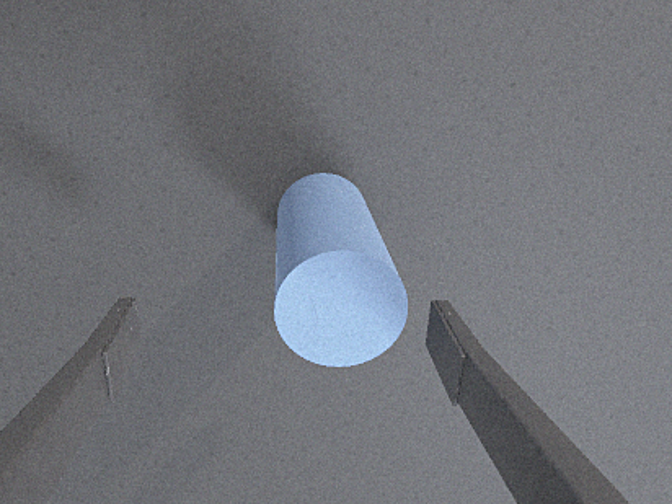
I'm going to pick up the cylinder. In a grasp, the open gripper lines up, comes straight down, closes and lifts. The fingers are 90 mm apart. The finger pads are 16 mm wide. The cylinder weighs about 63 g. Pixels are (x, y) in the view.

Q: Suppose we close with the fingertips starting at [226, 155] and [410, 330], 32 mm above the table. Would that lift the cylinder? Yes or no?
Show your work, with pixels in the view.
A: Way in: clear.
The fingers overlap it by 41 mm from their tips.
Width at the pads: 34 mm
Once gripped, the pads press on it head-on.
Weight: about 63 g
Center of mass: [329, 254], 1 mm horizontally from the middle of where it's gripped
The pads can hold that.
Answer: Yes
